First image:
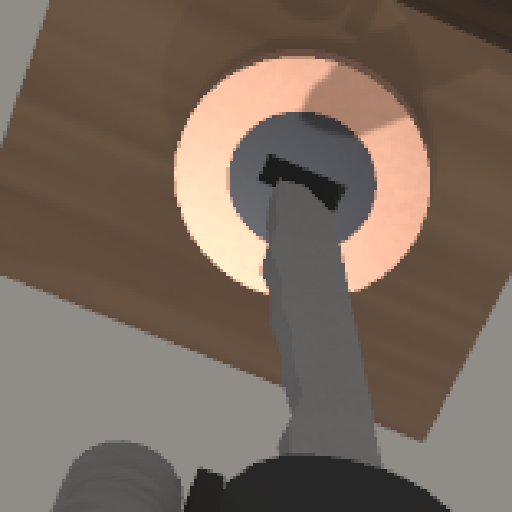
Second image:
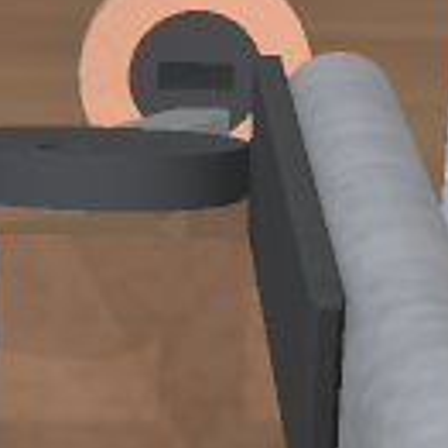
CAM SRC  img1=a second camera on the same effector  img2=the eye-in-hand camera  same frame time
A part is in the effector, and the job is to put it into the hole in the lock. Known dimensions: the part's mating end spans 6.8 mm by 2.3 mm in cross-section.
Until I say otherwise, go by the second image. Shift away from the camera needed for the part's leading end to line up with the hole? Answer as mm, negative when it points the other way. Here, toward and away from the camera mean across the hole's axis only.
-2
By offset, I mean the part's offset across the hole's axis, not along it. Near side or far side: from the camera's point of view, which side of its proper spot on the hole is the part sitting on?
Far side
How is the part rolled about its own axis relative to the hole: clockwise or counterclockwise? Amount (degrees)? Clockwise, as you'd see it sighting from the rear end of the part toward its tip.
Counterclockwise, 2°
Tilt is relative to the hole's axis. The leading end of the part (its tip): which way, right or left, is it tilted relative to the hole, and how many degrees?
Right, 12°
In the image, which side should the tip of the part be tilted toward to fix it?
Left
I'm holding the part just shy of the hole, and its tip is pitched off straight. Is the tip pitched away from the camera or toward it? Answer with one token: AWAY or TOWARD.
AWAY
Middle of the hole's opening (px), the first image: [302, 183]
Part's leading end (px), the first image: [285, 192]
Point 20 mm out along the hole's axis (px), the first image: [281, 274]
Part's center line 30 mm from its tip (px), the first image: [330, 474]
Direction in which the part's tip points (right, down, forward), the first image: [-0.15, -0.72, 0.67]
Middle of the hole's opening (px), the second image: [196, 76]
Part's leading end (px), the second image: [217, 121]
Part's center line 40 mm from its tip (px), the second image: [94, 164]
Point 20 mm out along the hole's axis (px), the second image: [213, 149]
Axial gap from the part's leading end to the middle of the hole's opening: 8 mm
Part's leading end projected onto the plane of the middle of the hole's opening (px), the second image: [210, 93]
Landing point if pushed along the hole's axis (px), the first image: [294, 159]
